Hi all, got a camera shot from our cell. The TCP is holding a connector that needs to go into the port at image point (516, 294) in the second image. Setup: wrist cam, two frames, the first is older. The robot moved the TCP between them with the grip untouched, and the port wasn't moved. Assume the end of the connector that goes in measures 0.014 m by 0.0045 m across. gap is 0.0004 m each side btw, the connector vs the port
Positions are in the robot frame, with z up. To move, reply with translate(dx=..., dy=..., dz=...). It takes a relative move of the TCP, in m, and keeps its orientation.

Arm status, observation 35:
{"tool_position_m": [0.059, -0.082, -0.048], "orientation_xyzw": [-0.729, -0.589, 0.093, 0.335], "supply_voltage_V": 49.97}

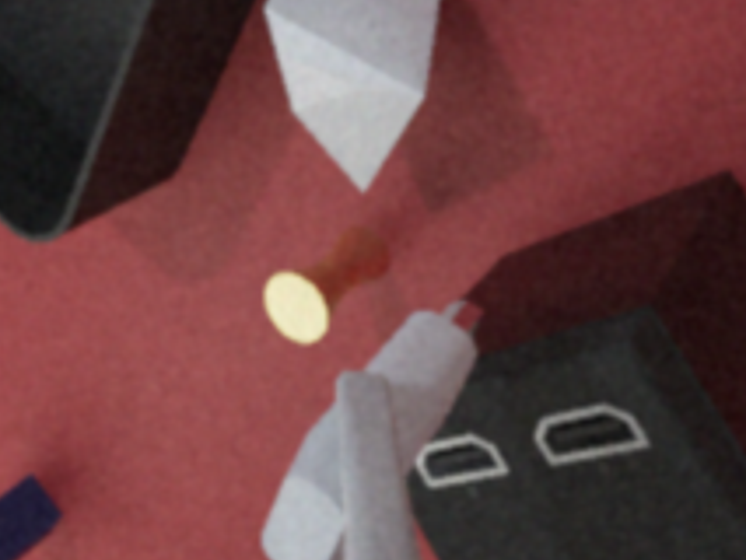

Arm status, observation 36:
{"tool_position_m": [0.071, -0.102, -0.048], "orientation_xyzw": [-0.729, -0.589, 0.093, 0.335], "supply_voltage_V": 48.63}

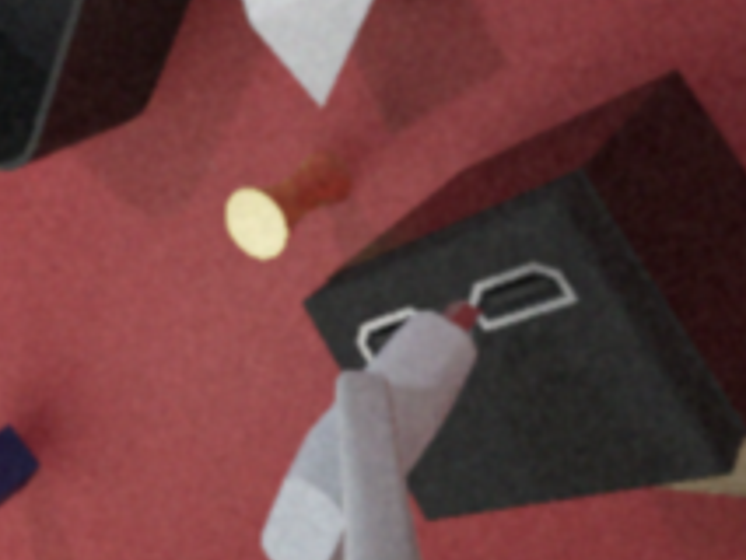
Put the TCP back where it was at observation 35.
translate(dx=-0.012, dy=0.020, dz=0.000)
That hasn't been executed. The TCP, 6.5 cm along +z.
translate(dx=0.000, dy=0.000, dz=0.065)
